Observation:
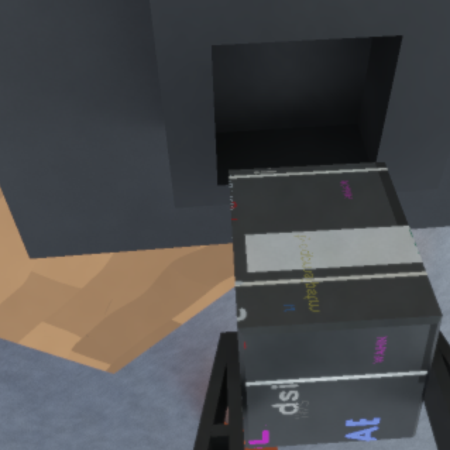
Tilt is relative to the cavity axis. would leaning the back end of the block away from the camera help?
yes
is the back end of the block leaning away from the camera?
no
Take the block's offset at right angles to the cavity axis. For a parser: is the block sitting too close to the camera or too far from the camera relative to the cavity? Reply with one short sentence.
It is too far from the camera.
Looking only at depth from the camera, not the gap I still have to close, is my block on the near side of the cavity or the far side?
It's on the far side.
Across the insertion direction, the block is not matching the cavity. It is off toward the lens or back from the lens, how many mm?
Back from the lens, 15.1 mm.
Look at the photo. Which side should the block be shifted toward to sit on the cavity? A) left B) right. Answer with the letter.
B
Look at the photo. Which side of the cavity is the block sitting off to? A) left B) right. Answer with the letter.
A
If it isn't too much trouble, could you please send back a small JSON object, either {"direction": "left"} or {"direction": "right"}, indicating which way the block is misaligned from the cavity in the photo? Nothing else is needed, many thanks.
{"direction": "left"}
